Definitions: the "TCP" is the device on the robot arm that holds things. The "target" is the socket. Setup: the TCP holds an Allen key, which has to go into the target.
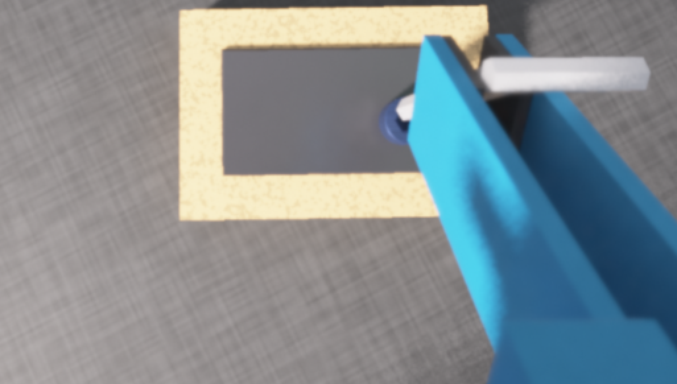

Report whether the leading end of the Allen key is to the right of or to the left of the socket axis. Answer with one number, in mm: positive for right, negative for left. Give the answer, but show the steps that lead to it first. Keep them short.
Leading end at (407, 109), socket at (408, 120)
Gap along the axis ≈ 4.5 mm
Pushed straight in, it lands at (403, 110)
Its miss has a component of 5.0 px left
Scale that way ≈ 3.93 px/mm
Offset = 5.0 / 3.93 = 1.3 mm
Answer: -1.3
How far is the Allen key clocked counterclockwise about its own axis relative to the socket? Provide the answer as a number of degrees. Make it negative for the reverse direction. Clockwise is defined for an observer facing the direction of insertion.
0
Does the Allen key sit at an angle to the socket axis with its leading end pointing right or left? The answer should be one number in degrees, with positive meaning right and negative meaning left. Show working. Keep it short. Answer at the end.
Leading end at (407, 109)
50 mm back along its center line: (483, 83)
If it were straight, that would be at (478, 86)
The difference has a component of 5.6 px right
At about 5.86 px/mm, that's 5.6 / 5.86 = 1.0 mm
Its back end leans asin(1.0 / 50) = 1° that way, so its leading end points left
Answer: -1
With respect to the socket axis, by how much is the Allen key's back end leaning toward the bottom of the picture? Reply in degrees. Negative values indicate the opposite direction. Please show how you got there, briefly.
Leading end at (407, 109)
50 mm back along its center line: (483, 83)
If it were straight, that would be at (478, 86)
The difference has a component of 3.4 px toward the top of the picture
At about 5.83 px/mm, that's 3.4 / 5.83 = 0.6 mm
Its back end leans asin(0.6 / 50) = 1° that way, so its leading end points toward the bottom of the picture
Answer: -1
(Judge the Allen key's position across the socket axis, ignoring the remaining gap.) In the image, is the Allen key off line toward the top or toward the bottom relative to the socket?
Toward the top
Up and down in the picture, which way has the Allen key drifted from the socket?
Up
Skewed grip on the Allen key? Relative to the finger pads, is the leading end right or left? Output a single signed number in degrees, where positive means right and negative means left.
0
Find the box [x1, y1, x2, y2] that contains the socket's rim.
[397, 109, 420, 130]
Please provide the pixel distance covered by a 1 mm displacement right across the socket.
3.9
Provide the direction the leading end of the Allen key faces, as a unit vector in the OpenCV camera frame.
[-0.02, 0.13, 0.99]
